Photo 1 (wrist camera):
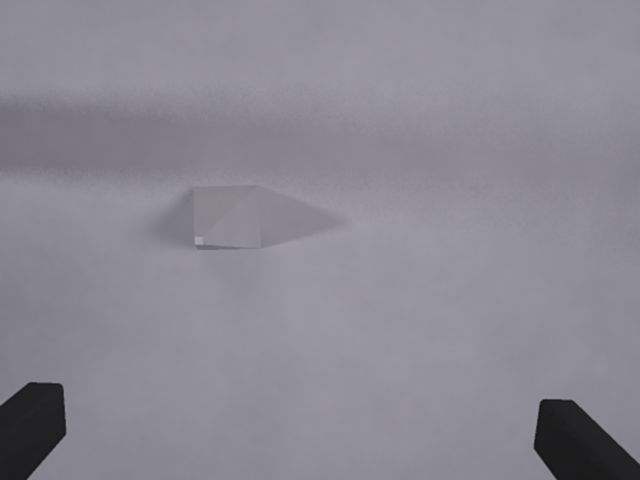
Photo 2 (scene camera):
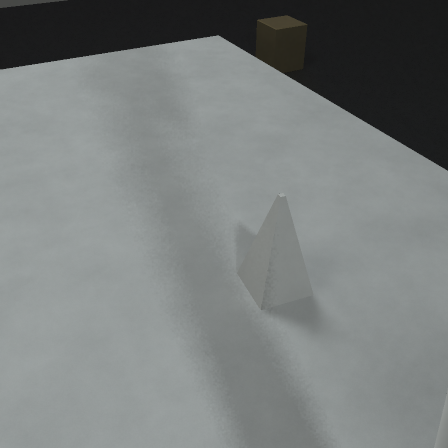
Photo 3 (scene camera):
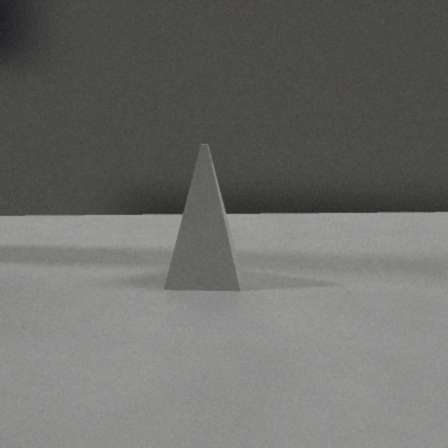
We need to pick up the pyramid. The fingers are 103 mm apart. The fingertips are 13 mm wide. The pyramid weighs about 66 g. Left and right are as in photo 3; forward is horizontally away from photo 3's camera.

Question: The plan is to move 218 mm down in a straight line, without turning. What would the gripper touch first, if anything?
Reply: The pyramid
